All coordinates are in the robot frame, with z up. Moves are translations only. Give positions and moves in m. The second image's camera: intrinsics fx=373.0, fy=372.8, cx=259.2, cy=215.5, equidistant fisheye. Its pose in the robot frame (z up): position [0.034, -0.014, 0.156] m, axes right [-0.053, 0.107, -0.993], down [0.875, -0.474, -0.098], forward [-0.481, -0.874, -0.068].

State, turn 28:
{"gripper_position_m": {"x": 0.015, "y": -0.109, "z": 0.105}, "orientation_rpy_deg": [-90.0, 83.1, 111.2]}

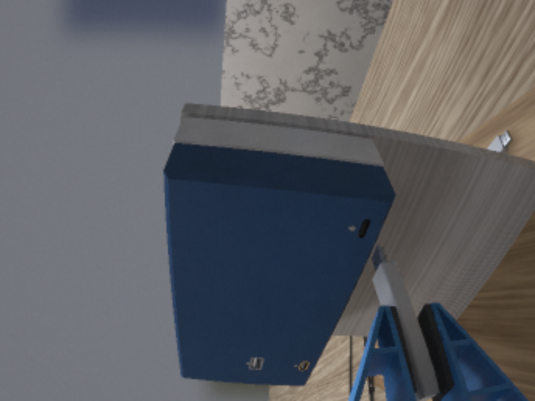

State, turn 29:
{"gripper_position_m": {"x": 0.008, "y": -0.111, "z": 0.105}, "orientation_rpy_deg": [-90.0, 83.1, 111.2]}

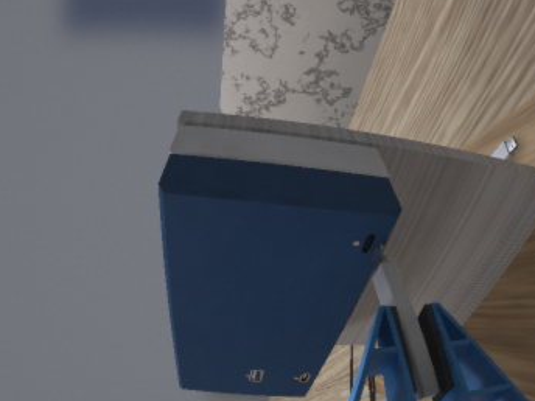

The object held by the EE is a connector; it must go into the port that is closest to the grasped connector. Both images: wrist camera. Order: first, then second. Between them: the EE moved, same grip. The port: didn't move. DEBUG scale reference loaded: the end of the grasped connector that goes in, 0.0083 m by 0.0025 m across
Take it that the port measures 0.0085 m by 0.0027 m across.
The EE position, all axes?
{"x": 0.008, "y": -0.111, "z": 0.105}
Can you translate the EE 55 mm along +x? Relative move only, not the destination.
{"x": 0.055, "y": 0.000, "z": 0.000}
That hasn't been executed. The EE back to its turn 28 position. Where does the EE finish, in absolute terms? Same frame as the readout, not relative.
{"x": 0.015, "y": -0.109, "z": 0.105}
